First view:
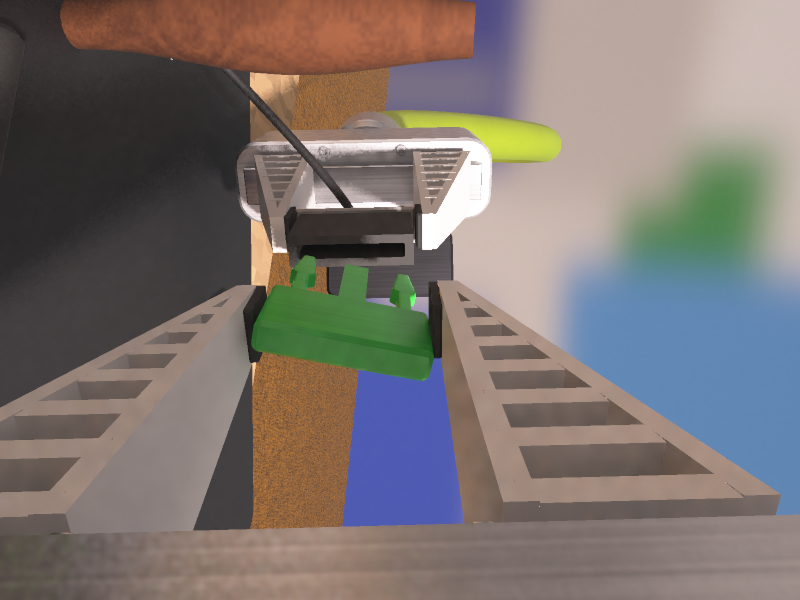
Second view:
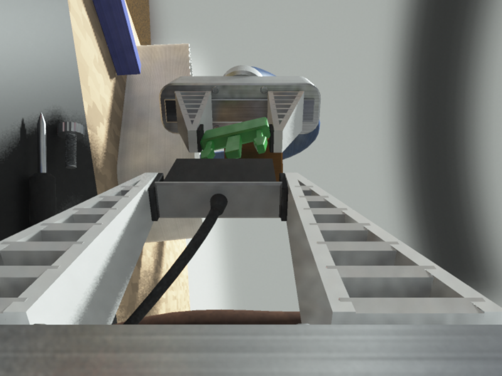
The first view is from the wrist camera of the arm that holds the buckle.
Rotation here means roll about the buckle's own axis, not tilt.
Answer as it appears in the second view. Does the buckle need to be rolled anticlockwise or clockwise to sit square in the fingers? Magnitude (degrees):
Clockwise, 13 degrees
